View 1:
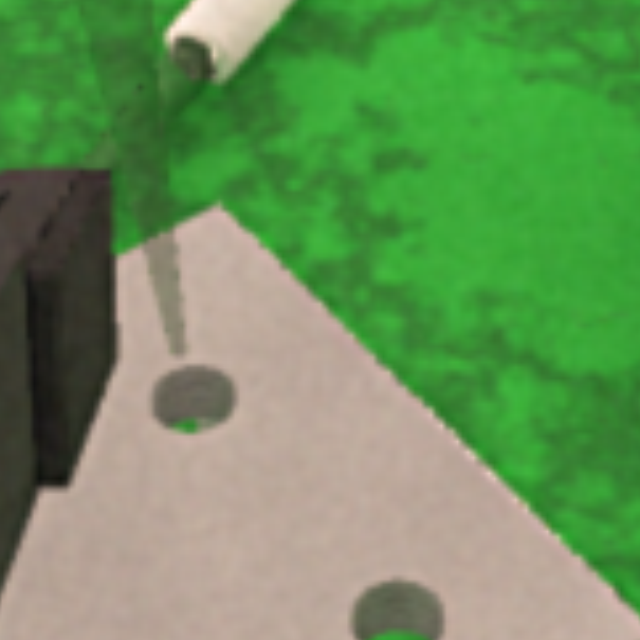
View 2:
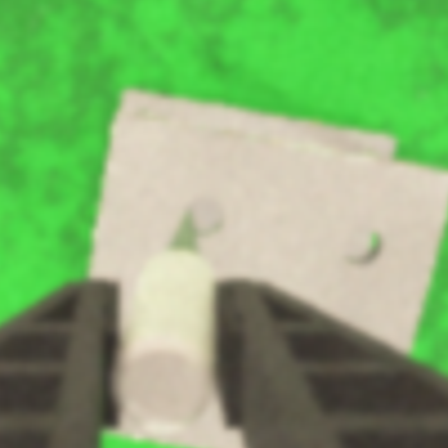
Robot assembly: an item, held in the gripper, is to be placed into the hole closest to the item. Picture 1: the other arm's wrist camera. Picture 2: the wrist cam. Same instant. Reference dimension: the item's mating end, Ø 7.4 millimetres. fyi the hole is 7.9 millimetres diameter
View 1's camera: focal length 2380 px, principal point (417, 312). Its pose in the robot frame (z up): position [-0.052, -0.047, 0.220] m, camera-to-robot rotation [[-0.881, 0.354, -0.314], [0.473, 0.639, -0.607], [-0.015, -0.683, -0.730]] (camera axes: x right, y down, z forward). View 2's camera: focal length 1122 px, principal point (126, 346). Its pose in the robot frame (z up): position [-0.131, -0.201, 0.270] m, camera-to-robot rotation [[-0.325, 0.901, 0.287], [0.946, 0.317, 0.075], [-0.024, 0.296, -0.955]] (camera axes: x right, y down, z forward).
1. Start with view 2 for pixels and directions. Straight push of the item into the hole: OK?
Not yet. Tilt the item's tail end 3.3 degrees right, pivoting on its tip. Shift the item 2.8 mm right and 1.3 mm toward the bottom of the picture. Then slide it straight in.
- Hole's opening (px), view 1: (193, 398)
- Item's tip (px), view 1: (178, 351)
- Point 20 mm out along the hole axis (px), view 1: (172, 238)
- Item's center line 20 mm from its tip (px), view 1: (147, 181)
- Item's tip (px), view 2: (189, 213)
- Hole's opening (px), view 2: (204, 217)
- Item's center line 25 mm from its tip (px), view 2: (184, 241)
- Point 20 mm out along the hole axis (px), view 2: (209, 239)
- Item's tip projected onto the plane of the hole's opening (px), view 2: (188, 210)
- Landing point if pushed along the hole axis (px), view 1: (181, 374)
